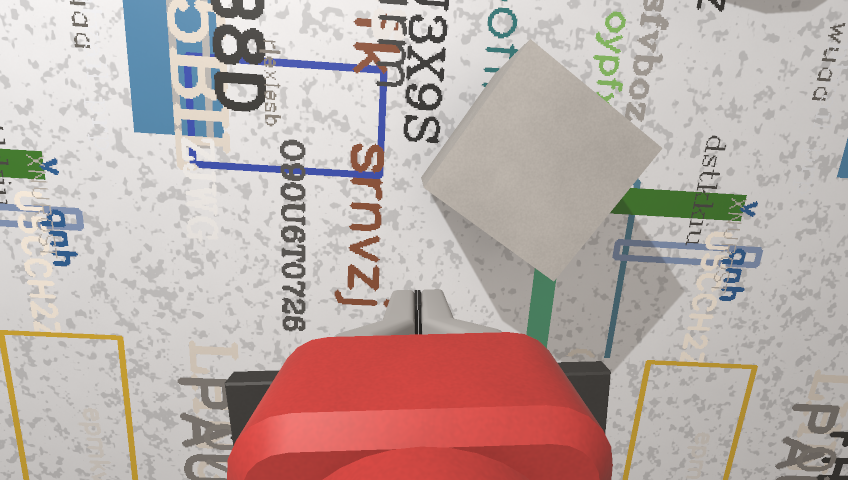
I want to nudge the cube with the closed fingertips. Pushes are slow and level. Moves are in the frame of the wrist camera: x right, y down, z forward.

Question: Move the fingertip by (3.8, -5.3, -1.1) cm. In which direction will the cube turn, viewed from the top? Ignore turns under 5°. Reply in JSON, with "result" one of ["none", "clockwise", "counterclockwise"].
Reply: {"result": "none"}
